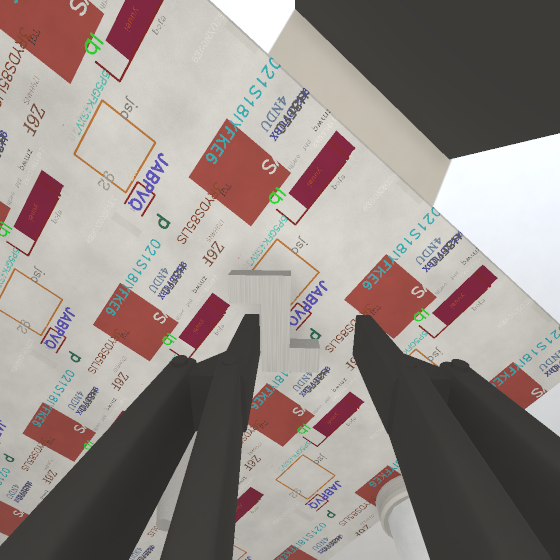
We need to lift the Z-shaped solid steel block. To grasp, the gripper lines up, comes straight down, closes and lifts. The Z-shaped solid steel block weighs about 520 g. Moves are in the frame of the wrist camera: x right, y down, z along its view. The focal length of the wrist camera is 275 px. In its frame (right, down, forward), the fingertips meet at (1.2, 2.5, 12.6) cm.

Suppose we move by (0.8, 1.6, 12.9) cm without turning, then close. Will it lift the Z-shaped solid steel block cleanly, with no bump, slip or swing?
No
